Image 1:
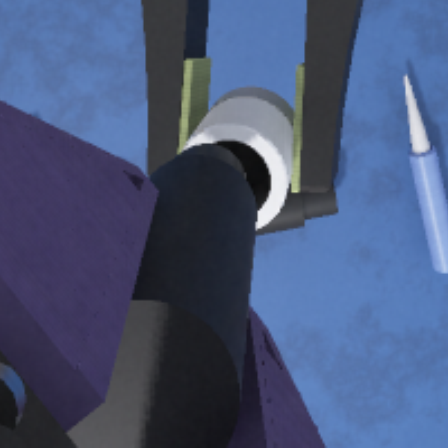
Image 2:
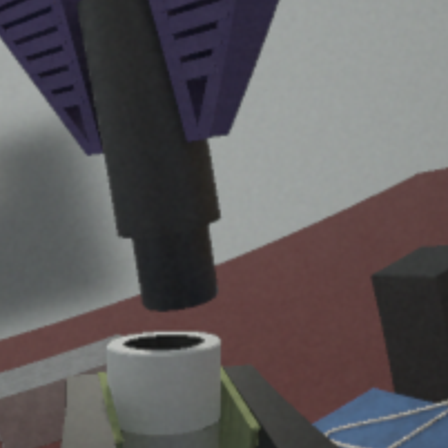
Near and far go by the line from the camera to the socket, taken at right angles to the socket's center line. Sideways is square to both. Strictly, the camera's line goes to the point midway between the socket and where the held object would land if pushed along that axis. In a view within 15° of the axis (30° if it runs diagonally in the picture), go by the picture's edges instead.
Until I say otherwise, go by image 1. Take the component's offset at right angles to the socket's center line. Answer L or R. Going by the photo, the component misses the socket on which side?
L
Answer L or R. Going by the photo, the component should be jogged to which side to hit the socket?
R
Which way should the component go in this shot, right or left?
It should go right.
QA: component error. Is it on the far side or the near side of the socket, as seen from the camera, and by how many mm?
Near side, 2 mm
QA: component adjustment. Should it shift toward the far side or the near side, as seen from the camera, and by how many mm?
Far side, 2 mm
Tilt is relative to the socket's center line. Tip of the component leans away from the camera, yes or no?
Yes
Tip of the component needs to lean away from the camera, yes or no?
No
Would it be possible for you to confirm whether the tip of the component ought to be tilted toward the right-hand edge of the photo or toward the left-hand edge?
It ought to be tilted toward the right-hand edge.
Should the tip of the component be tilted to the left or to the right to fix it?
The tip should be tilted to the right.
